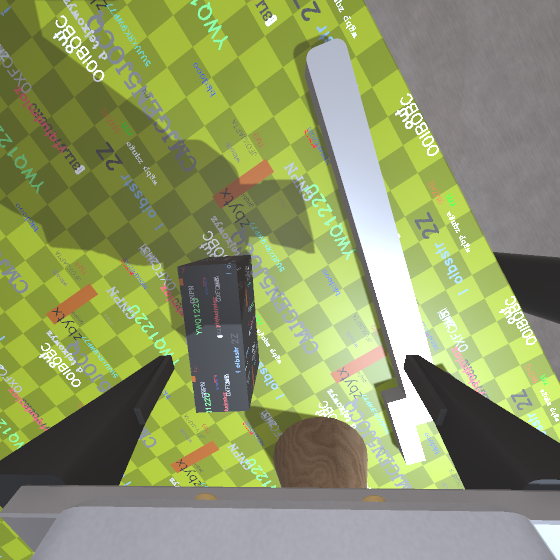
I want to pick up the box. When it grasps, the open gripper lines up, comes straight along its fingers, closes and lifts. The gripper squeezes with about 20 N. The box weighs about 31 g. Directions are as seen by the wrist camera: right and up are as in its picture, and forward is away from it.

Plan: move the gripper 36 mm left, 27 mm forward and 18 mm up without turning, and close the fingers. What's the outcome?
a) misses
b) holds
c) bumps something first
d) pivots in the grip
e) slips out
b

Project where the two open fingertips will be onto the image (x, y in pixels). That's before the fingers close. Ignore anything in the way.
[127, 311] and [311, 310]

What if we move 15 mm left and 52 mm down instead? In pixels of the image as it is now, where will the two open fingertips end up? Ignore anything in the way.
[138, 478] and [368, 481]

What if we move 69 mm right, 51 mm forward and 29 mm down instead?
[314, 381] and [473, 381]

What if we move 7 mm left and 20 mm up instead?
[158, 315] and [388, 313]

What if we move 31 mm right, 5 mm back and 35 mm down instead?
[241, 447] and [484, 449]

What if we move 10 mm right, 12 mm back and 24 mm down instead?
[187, 433] and [447, 434]

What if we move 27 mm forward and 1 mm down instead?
[194, 346] and [379, 345]
